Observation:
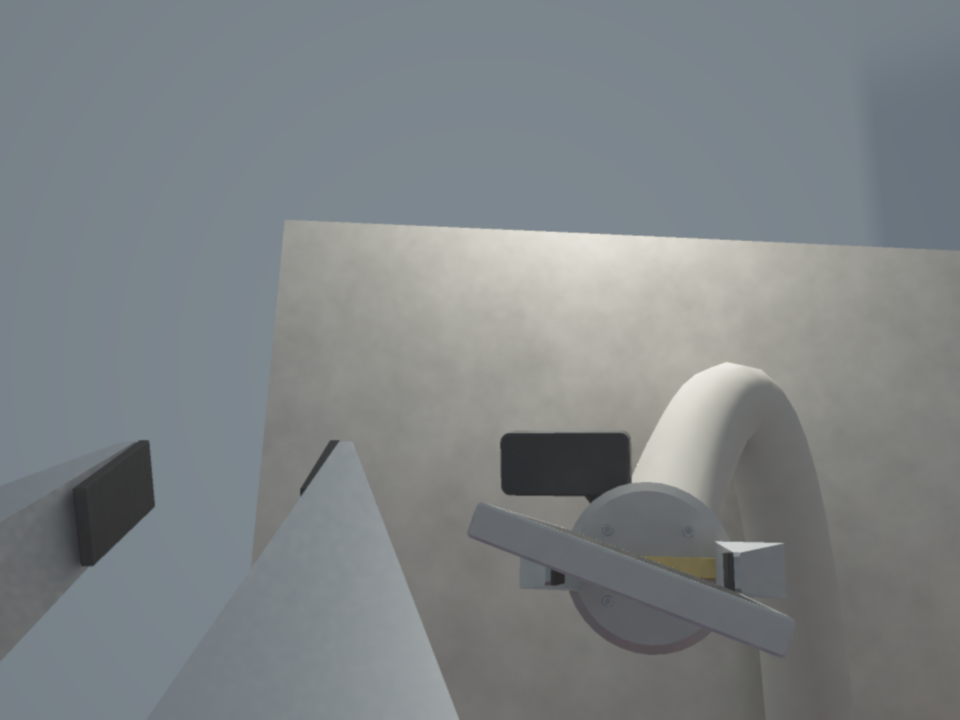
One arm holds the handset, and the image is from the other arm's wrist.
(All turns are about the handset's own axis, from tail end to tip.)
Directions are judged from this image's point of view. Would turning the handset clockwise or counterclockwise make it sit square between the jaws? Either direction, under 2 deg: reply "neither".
counterclockwise
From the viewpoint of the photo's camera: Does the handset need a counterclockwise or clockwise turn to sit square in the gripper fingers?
counterclockwise
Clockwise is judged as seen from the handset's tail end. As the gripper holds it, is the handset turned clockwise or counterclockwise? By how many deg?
counterclockwise, 19 deg
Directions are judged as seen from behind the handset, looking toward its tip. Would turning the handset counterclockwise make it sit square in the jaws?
no
